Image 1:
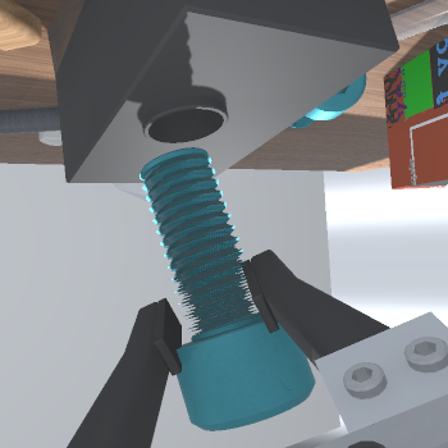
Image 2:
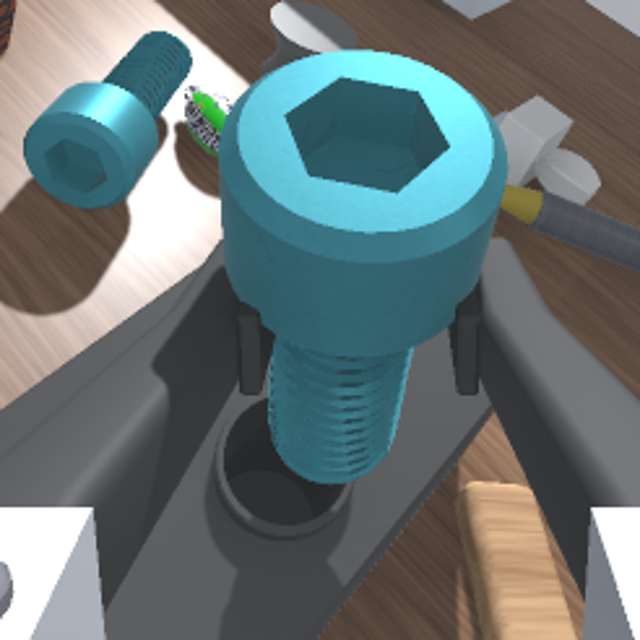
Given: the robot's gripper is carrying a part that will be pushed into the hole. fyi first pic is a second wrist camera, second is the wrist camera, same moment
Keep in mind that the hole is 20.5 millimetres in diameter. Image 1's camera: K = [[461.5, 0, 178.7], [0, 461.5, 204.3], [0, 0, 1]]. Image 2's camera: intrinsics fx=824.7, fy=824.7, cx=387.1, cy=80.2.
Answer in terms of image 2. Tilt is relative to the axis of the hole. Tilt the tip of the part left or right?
Left
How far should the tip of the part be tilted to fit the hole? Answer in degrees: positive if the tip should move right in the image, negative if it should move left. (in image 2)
-8°
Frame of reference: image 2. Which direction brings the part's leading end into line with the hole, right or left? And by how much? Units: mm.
left, 4.4 mm
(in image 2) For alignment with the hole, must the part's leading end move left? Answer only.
yes
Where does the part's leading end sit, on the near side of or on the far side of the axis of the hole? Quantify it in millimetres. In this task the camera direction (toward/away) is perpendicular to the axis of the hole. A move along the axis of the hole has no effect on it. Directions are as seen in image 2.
far side, 4.0 mm
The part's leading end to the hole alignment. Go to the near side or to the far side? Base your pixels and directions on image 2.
near side
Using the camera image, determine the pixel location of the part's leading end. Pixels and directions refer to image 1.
(173, 163)
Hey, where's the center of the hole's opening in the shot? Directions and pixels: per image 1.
(186, 127)
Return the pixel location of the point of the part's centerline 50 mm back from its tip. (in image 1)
(234, 347)
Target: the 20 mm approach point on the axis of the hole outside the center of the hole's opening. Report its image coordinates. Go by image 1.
(198, 198)
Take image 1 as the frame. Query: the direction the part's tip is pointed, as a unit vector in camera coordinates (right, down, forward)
[-0.30, -0.92, 0.24]
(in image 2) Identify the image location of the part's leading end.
(332, 423)
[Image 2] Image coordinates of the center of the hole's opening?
(287, 456)
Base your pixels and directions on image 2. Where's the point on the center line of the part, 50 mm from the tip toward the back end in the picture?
(356, 218)
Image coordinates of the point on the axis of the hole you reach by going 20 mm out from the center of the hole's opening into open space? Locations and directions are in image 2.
(310, 399)
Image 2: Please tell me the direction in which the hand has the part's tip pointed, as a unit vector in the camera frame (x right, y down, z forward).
[-0.10, 0.75, 0.65]
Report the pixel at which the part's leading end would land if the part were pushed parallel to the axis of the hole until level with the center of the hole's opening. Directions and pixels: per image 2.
(322, 445)
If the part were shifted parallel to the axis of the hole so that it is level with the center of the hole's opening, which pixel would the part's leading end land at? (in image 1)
(168, 135)
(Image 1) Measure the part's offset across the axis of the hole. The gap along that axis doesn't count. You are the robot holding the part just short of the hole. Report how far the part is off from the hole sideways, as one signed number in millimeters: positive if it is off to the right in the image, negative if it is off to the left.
-5.0 mm
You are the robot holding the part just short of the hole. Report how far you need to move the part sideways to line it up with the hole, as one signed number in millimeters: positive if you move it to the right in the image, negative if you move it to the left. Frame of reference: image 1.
+5.0 mm
